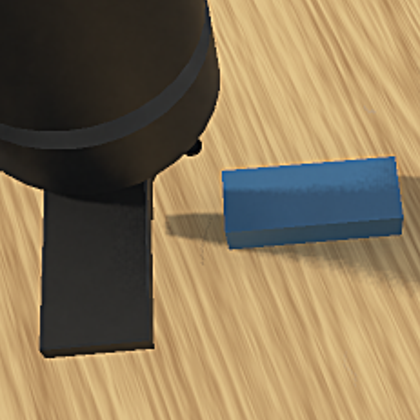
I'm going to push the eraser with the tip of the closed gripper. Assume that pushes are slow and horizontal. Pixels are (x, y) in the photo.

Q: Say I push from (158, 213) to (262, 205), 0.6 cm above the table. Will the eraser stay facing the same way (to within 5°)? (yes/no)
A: yes
